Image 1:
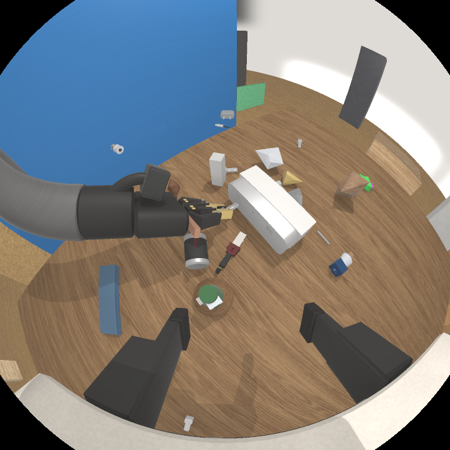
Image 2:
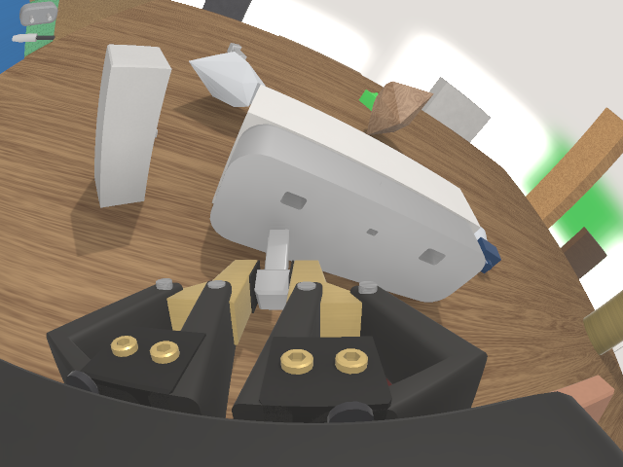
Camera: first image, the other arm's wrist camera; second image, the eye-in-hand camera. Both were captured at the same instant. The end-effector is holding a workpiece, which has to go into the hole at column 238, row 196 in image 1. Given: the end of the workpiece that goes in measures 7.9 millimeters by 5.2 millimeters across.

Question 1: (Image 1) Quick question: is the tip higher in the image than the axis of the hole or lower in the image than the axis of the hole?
lower
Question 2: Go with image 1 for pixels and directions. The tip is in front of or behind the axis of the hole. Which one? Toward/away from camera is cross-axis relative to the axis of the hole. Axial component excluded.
behind
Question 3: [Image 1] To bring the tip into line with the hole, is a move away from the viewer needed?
no
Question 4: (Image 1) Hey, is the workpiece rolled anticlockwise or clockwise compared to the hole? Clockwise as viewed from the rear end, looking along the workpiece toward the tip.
anticlockwise
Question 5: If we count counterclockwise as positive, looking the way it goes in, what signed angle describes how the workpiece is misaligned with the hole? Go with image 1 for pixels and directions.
28°
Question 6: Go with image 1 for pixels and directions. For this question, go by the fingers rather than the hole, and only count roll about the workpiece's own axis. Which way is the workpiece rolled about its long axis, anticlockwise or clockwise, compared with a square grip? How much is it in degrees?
0°
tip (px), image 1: (237, 204)
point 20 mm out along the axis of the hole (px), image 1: (227, 203)
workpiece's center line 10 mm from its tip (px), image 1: (232, 207)
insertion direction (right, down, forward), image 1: [0.82, -0.52, 0.25]
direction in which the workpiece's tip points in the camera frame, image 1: [0.82, -0.52, 0.25]
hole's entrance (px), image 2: (293, 200)
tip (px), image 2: (279, 233)
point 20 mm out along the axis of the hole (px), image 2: (291, 241)
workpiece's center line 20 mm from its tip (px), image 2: (276, 274)
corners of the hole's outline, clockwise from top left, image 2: (286, 190), (308, 199), (300, 210), (279, 202)
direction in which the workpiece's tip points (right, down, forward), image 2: [-0.01, -0.72, 0.70]
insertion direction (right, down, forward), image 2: [-0.01, -0.72, 0.70]
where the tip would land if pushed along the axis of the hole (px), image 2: (280, 229)
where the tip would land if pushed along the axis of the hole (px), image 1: (238, 203)
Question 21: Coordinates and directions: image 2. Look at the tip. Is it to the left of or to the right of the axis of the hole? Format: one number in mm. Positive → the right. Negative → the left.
-4.1
